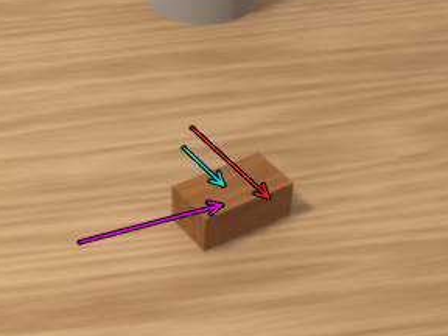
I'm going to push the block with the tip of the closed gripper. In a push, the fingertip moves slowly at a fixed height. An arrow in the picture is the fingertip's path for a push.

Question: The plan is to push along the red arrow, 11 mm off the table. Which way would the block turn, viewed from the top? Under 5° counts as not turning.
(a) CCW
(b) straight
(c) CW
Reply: c
